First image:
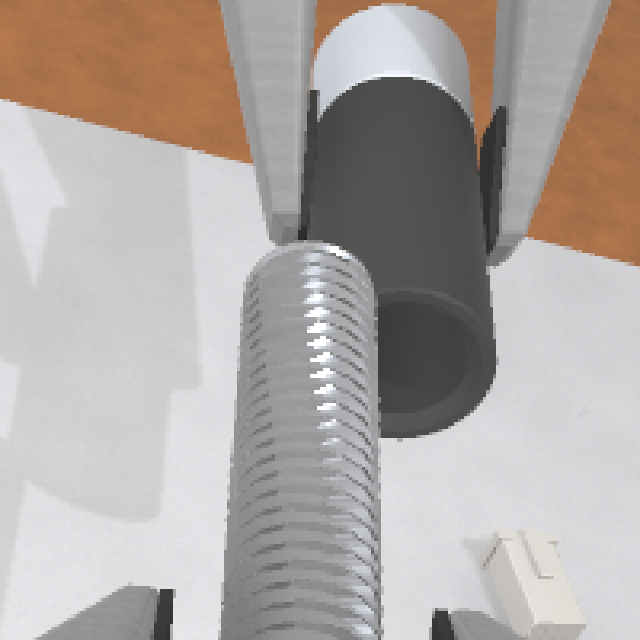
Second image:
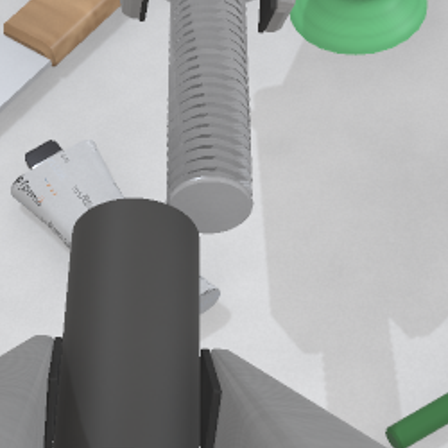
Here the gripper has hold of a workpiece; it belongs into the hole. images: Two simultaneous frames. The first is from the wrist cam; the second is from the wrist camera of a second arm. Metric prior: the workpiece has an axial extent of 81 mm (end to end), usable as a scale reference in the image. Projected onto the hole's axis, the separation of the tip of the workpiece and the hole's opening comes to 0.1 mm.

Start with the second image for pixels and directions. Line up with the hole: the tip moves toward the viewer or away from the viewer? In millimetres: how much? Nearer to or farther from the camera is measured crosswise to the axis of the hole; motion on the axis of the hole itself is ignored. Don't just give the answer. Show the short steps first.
The second image: tip at [209, 208], hole at [135, 238]
The first image: tip at [309, 294], hole at [400, 368]
Let g be the gap along the axis, d the offset away from the second image's camera, and s the offset to the right in the second image
s ≈ 13.4 mm
In the second image it looks 5.8 mm out along the axis: 0.8 g - 0.6 d + 0.03 s = 5.8
In the first image it looks -9.3 mm out along the axis: 0.63 g + 0.74 d - 0.22 s = -9.3
Solving: g = 0.2 mm, d = -8.7 mm
Answer: away, 8.7 mm
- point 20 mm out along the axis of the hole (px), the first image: [403, 480]
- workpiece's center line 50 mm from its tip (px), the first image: [301, 607]
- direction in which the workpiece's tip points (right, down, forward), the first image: [0.03, -0.77, 0.64]
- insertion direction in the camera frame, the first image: [0.03, -0.77, 0.64]
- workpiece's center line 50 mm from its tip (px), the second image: [207, 18]
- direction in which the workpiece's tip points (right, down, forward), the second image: [-0.04, 0.87, -0.49]
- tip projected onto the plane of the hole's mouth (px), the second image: [209, 209]
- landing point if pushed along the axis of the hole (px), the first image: [309, 293]

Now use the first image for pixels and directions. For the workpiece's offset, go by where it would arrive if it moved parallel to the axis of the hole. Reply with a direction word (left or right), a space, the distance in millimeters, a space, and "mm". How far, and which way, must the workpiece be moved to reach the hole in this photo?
right 10.9 mm

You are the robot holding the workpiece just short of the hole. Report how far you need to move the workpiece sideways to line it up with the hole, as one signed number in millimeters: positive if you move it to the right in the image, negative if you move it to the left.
+10.9 mm
